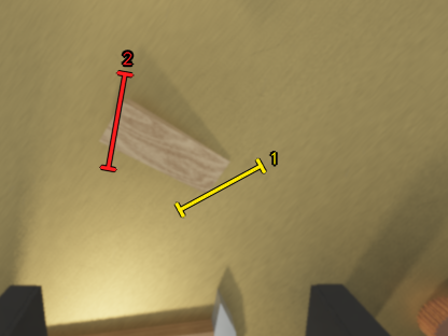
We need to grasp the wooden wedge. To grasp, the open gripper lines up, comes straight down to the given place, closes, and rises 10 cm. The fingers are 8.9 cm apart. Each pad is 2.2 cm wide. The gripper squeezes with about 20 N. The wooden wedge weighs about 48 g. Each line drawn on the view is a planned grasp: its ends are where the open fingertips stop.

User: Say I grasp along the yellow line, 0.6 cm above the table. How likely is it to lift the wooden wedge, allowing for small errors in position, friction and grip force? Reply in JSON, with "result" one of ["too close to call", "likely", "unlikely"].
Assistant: {"result": "unlikely"}
